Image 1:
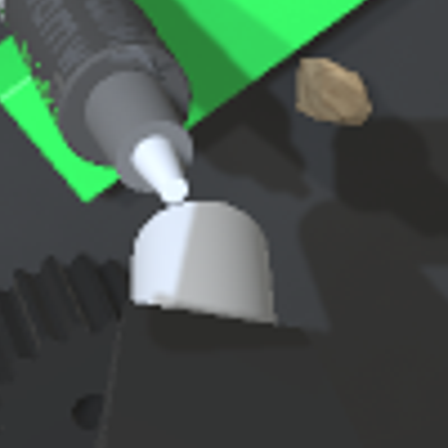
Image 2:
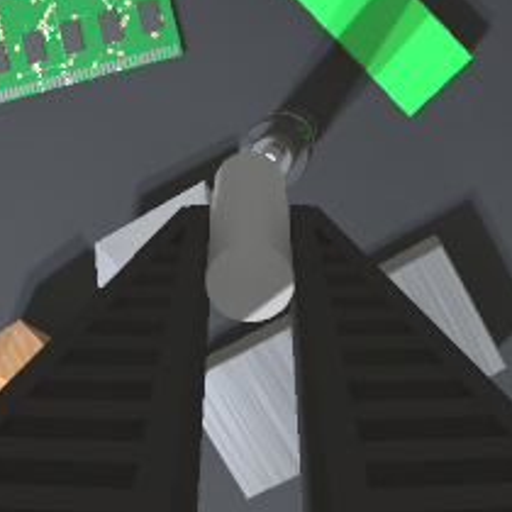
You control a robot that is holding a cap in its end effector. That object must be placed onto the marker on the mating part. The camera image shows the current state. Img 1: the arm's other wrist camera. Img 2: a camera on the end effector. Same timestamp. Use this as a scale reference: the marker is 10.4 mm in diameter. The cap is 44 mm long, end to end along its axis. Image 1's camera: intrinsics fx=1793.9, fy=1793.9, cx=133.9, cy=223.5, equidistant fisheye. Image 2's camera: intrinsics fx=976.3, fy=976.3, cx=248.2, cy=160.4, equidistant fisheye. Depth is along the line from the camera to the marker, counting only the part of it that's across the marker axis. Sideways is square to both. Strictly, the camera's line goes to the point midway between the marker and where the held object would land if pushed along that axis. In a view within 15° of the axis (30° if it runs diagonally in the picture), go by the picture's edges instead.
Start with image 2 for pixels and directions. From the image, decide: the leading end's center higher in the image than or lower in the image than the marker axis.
Lower
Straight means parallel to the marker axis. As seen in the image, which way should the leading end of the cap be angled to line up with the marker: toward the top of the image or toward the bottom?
bottom
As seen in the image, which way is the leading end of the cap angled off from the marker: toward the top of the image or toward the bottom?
top
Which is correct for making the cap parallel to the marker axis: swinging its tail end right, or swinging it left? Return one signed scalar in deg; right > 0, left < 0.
-5
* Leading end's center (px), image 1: x=200, y=255
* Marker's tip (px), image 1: x=174, y=191
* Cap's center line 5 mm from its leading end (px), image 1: x=202, y=283
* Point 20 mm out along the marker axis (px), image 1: x=229, y=285
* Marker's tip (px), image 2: x=267, y=161
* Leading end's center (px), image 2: x=249, y=184
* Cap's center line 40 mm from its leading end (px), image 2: x=249, y=273
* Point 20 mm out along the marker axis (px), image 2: x=260, y=169
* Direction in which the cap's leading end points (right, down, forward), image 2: [0.00, -0.33, 0.94]
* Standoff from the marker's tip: 18.1 mm
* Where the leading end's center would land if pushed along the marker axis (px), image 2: x=256, y=175
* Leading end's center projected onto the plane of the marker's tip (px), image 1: x=152, y=171
